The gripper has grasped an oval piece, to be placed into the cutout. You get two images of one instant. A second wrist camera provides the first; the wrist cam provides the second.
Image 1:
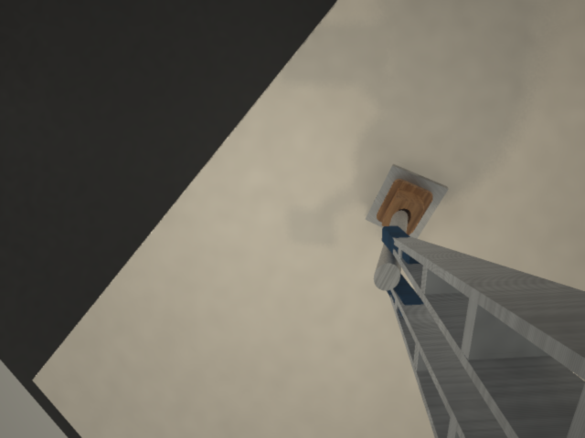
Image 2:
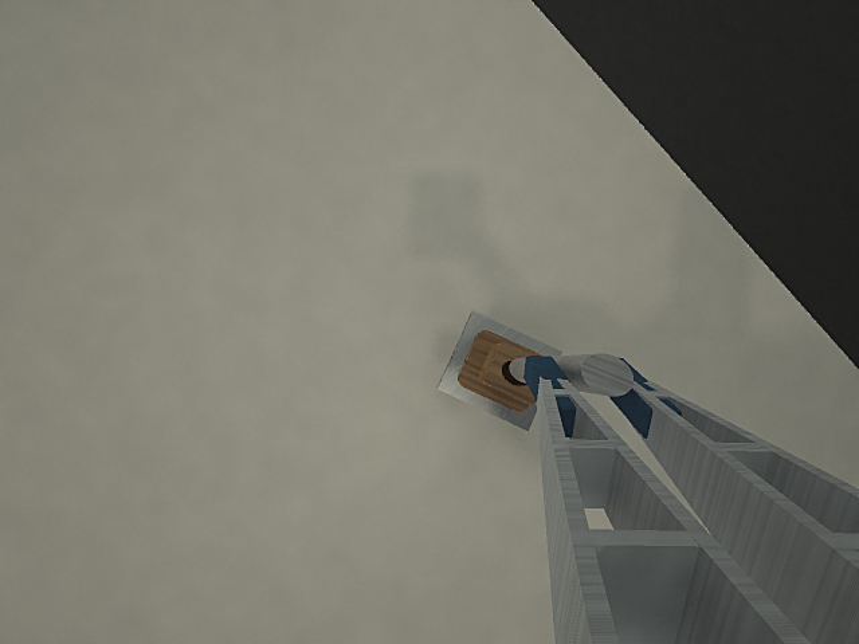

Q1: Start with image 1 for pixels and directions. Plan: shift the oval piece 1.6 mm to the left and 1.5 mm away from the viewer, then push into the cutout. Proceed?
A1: Not yet. That move goes the wrong way. Swing the oval piece's back end 2 deg away from the viewer, pivoting on its tip. Twist it 3 deg clockwise, as seen from its back end. Shift the oval piece 1.6 mm to the right and 1.5 mm away from the viewer. Then guide it straight in.
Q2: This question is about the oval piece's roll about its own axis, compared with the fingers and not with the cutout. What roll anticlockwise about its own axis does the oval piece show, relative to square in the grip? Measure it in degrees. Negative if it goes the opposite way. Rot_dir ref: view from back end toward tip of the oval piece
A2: -20
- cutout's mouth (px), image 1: (402, 217)
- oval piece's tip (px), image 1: (399, 219)
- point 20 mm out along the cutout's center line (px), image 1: (400, 227)
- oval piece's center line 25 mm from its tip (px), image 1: (396, 231)
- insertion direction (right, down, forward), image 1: [0.38, -0.34, 0.86]
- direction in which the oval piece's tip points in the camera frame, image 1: [0.39, -0.30, 0.87]
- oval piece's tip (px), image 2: (524, 370)
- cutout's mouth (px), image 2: (517, 373)
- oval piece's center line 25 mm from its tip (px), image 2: (540, 371)
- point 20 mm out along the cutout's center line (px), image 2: (526, 374)
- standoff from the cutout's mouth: 9.1 mm
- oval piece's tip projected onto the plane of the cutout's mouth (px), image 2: (520, 370)
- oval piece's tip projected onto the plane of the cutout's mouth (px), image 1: (400, 215)
